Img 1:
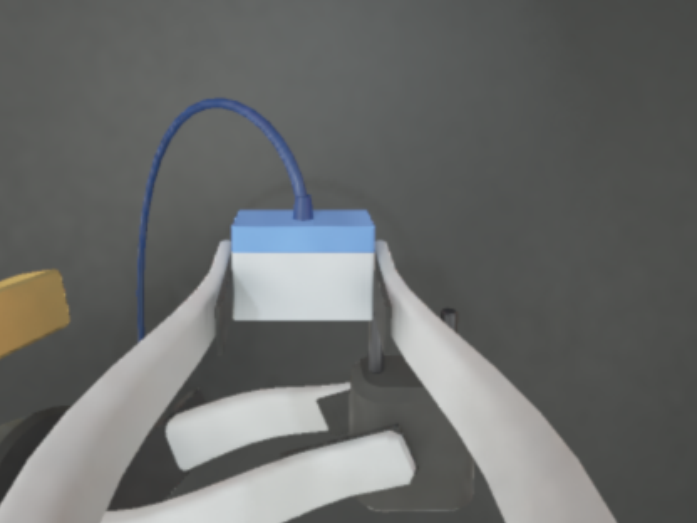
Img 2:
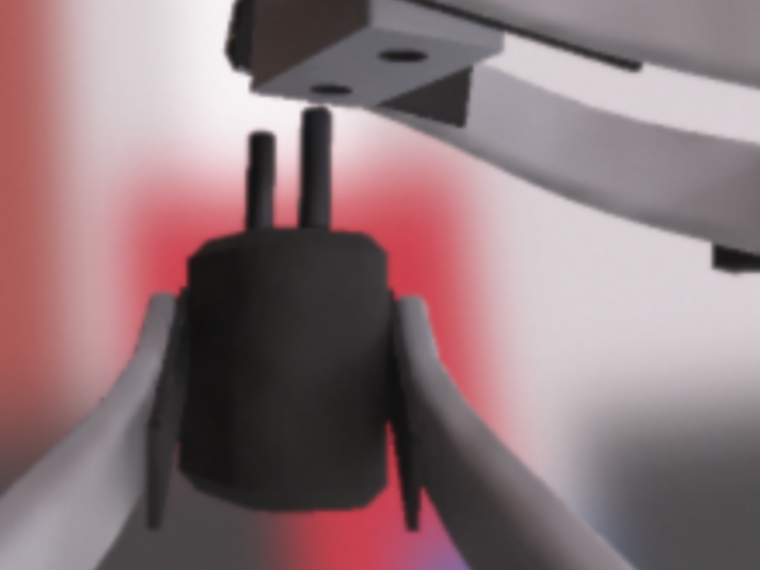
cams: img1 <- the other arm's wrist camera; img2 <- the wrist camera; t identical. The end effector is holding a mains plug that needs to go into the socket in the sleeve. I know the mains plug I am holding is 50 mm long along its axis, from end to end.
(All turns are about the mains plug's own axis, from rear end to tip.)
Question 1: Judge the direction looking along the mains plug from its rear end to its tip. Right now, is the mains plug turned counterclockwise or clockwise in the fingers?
clockwise
